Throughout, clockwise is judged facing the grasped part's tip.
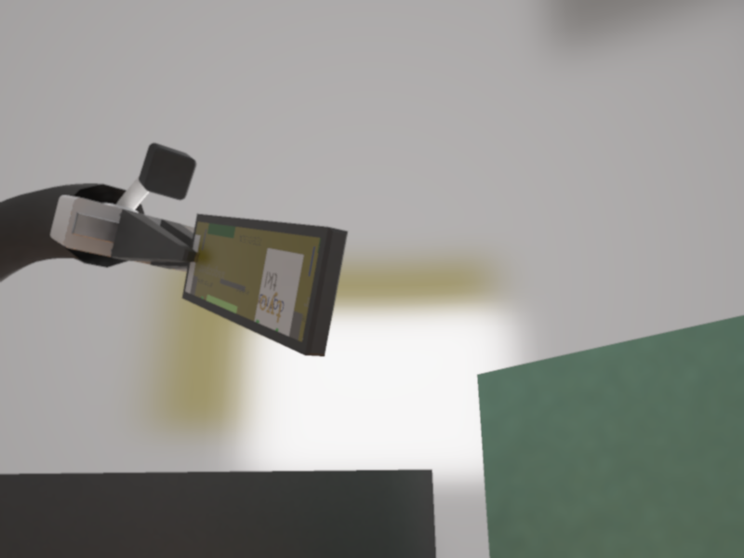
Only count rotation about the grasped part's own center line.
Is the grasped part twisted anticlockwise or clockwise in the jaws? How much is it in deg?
Anticlockwise, 3.5°
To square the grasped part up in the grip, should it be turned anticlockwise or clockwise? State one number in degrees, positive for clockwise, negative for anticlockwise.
3.5
